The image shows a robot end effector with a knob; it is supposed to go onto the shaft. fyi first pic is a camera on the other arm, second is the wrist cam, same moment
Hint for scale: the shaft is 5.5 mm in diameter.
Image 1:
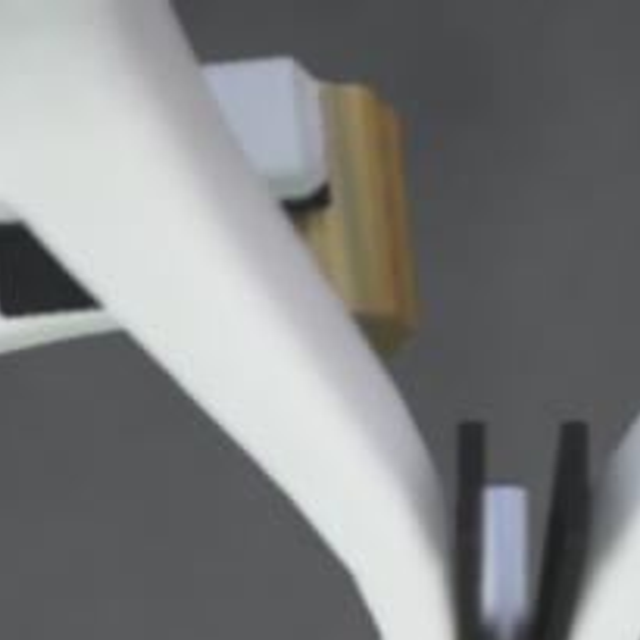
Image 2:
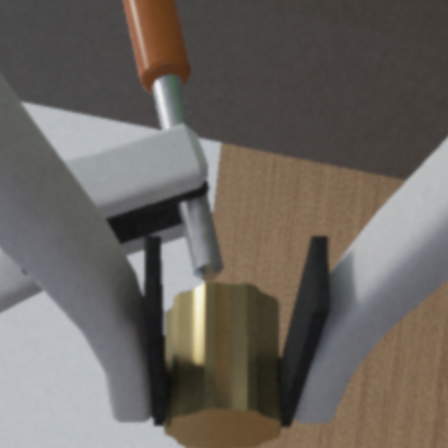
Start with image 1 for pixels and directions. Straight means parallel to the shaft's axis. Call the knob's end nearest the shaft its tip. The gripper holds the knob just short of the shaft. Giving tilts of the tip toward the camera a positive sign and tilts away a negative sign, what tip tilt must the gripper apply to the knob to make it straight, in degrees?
+12°

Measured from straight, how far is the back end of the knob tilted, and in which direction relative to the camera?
12°, toward the camera

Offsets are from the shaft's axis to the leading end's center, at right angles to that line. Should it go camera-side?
No.

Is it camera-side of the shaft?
Yes.

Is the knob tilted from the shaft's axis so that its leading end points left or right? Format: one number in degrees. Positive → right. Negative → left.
6

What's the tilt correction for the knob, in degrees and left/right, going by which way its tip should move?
6° left

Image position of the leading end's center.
(325, 345)

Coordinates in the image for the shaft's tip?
(503, 487)

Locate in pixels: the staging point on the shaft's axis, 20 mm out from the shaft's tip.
(502, 290)

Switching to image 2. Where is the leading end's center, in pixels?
(222, 310)

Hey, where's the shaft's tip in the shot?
(209, 276)

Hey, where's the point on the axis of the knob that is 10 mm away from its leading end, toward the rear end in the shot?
(222, 370)

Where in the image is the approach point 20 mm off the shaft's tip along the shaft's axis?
(233, 383)

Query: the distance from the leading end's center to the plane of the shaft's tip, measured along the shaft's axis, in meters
0.0135

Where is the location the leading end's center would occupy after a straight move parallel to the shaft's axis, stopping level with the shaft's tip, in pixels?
(205, 229)

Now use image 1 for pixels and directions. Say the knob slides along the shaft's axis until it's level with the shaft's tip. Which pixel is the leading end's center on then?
(324, 480)

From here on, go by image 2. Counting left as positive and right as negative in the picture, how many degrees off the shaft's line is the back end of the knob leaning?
11°

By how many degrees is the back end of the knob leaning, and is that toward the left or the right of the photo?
11°, toward the left.
